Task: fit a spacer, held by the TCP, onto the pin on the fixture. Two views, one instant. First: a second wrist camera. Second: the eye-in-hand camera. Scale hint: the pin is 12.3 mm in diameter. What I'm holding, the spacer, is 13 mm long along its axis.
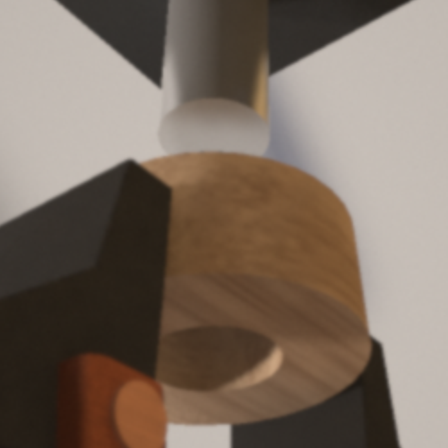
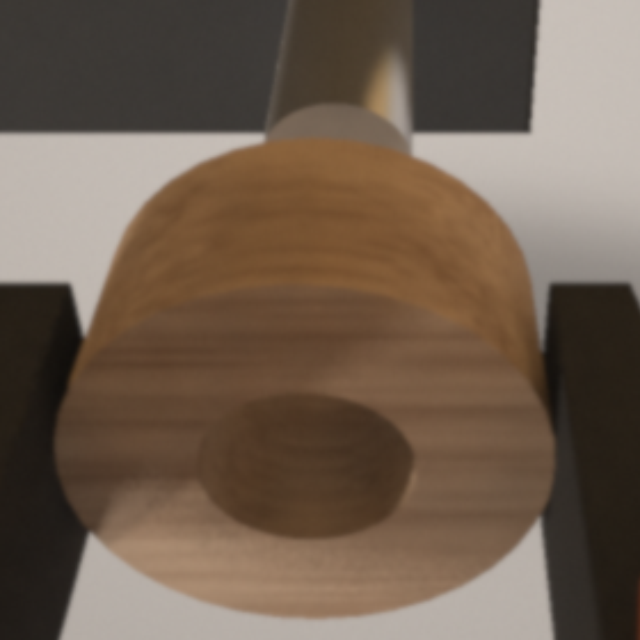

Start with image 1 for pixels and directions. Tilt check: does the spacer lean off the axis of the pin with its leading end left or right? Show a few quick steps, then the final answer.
Leading end at [209, 246]
10 mm back along its center line: [211, 333]
If it were straight, that would be at [206, 335]
The difference has a component of 4.8 px right
At about 10.71 px/mm, that's 4.8 / 10.71 = 0.4 mm
Its tail end leans asin(0.4 / 10) = 2° that way, so its leading end points left
=> left
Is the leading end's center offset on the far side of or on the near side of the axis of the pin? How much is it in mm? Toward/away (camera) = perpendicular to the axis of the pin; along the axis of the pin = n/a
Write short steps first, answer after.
Image 1: leading end at [209, 246], pin at [214, 137]
Image 2: leading end at [322, 305], pin at [336, 163]
Let g be the gap along the axis, d the offset away from image 1's camera, and s the offset to the right in image 1
s ≈ -0.1 mm
In image 1 it looks 10.9 mm out along the axis: 0.75 g + 0.66 d = 10.9
In image 2 it looks -0.1 mm across the axis (right is positive): 0.83 d + 0.56 s = -0.1
Solving: g = 14.6 mm, d = -0.1 mm
=> 0.1 mm to the near side
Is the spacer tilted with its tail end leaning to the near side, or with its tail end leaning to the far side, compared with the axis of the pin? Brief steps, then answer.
If it were straight, the spacer would be seen about 56° from end-on
It's seen about 55° from end-on
Its tail end leans 56 - 55 = 1° to the near side, so its leading end points to the far side
=> near side
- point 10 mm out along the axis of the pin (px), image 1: [211, 210]
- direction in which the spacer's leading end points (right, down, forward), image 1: [-0.05, -0.81, 0.59]
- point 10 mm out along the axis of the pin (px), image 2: [328, 256]
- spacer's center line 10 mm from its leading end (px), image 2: [310, 428]
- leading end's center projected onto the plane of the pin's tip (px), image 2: [335, 164]
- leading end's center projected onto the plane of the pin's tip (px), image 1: [213, 136]
